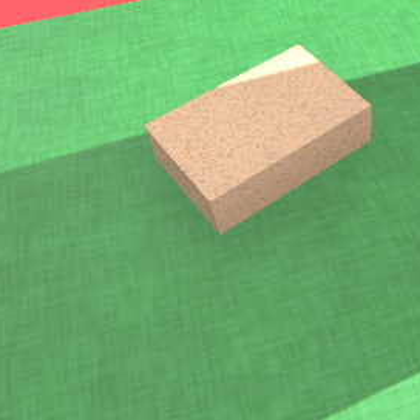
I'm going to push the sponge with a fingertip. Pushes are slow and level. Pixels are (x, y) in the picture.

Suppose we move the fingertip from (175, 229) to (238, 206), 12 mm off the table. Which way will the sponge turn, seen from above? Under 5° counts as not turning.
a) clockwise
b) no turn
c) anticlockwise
c
